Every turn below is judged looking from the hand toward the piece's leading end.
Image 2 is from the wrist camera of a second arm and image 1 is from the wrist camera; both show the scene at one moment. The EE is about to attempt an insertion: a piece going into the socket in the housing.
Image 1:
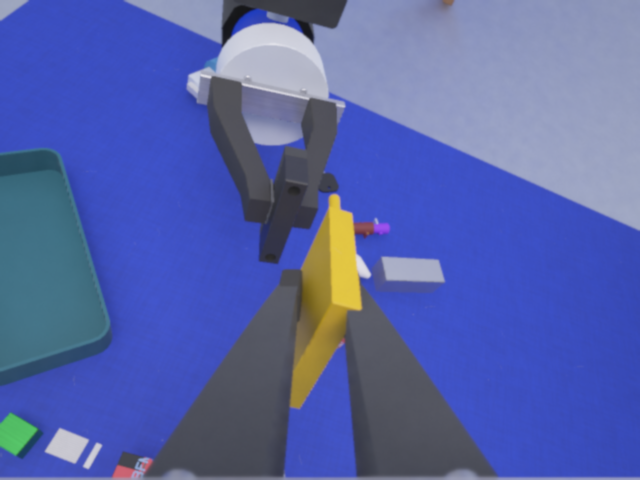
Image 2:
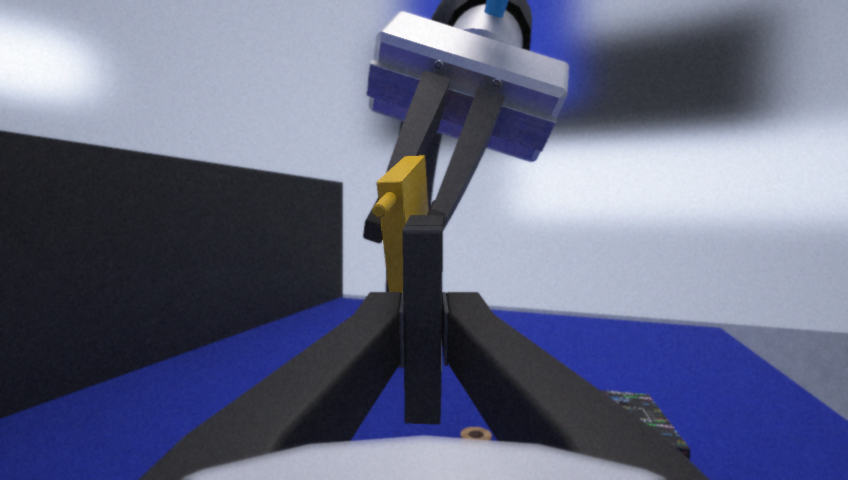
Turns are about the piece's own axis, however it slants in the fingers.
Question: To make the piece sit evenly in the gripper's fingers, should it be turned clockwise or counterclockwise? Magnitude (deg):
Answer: counterclockwise, 20°
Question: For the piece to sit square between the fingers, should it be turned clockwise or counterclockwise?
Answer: counterclockwise
